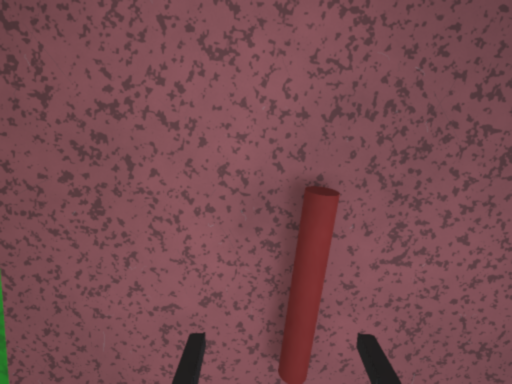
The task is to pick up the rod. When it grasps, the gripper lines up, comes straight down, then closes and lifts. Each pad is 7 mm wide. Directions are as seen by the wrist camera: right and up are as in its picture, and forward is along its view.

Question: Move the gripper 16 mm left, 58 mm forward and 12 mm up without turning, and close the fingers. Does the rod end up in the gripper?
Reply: No.

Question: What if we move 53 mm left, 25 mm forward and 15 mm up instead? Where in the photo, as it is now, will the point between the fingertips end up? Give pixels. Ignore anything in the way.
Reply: (169, 284)

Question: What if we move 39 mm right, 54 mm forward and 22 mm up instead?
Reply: (340, 258)

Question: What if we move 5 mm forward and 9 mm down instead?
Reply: (280, 354)
